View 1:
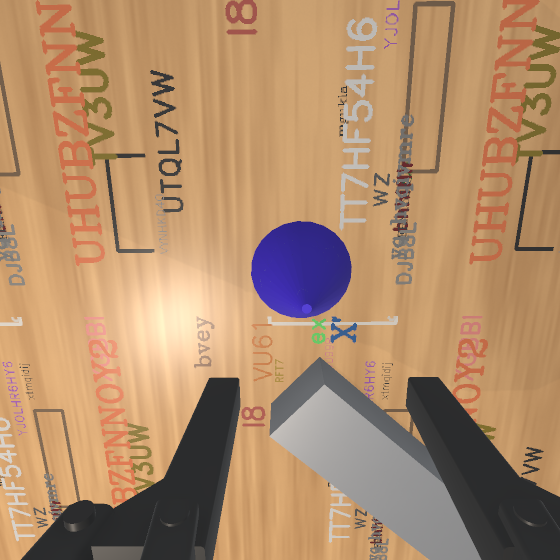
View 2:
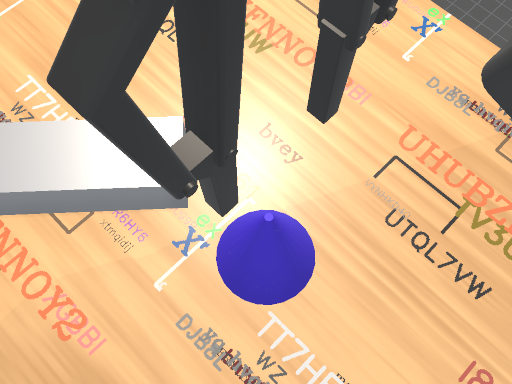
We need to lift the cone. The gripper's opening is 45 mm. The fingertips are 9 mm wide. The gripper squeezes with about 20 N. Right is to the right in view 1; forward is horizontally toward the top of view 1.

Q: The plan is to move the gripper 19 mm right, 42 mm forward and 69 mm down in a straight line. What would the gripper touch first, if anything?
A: Nothing
